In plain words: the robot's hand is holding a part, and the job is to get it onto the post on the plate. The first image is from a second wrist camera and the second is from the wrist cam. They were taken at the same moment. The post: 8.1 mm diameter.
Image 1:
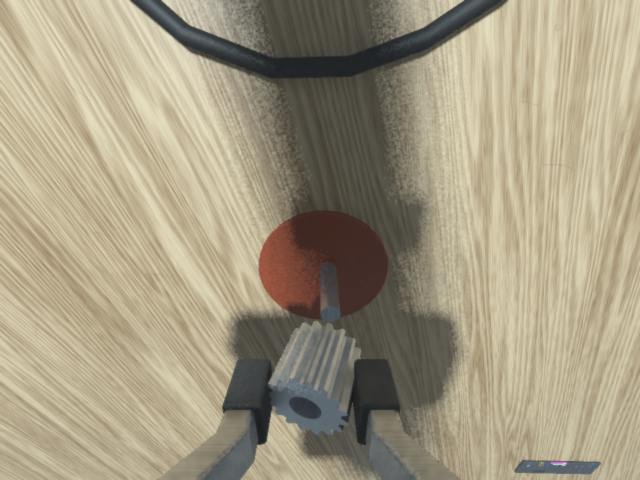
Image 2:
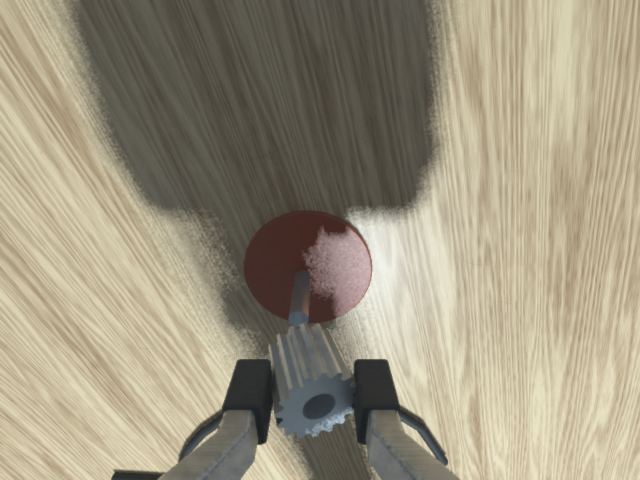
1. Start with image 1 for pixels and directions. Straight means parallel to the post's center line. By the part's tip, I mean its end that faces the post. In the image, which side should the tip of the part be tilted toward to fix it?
Left
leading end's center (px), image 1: [325, 348]
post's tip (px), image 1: [330, 314]
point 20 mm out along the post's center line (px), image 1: [332, 355]
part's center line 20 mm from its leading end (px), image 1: [306, 403]
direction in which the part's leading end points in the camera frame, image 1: [0.29, -0.47, 0.83]
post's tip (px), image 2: [298, 319]
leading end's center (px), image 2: [301, 352]
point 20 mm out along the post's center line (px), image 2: [294, 358]
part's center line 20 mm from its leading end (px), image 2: [317, 402]
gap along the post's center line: 17.1 mm
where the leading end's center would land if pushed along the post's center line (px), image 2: [304, 319]
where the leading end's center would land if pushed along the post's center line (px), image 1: [324, 313]
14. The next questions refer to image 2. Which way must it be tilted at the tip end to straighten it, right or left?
right
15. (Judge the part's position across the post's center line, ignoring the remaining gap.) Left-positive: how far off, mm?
-2.3 mm
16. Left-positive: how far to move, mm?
2.3 mm
